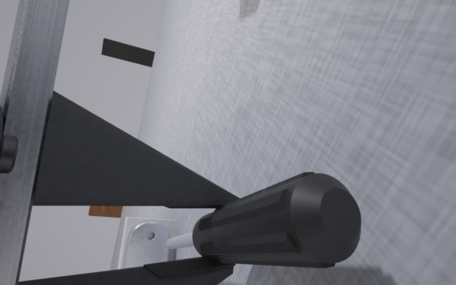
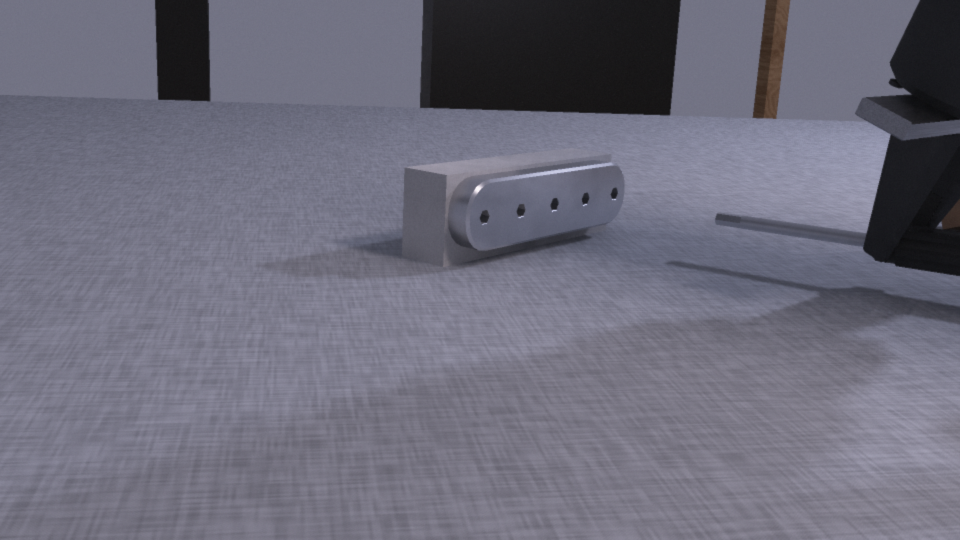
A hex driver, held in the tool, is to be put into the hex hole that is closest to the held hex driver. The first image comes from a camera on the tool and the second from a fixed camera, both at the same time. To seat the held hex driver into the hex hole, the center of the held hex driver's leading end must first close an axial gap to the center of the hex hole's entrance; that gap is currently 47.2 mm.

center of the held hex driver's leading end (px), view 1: (170, 243)
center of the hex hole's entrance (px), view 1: (150, 235)
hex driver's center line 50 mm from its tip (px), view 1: (203, 237)
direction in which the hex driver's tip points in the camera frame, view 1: [-0.39, 0.34, 0.86]
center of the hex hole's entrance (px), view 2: (614, 193)
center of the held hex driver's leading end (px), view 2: (716, 218)
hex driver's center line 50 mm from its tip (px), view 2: (850, 237)
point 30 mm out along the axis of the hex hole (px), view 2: (678, 204)
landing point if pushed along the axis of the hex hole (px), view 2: (614, 199)
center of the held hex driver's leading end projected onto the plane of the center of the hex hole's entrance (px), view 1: (155, 235)

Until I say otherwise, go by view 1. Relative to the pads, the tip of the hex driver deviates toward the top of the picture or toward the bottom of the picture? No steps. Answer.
down

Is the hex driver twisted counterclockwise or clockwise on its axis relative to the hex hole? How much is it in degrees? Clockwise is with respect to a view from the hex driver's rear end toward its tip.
Unclear from this view: probably between 16 degrees clockwise and 12 degrees counterclockwise. A closer look or another angle would help.

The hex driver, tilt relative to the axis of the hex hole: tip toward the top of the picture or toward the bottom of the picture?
down

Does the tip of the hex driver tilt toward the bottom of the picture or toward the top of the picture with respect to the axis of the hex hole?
down

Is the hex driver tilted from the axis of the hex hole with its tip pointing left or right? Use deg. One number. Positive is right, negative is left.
0
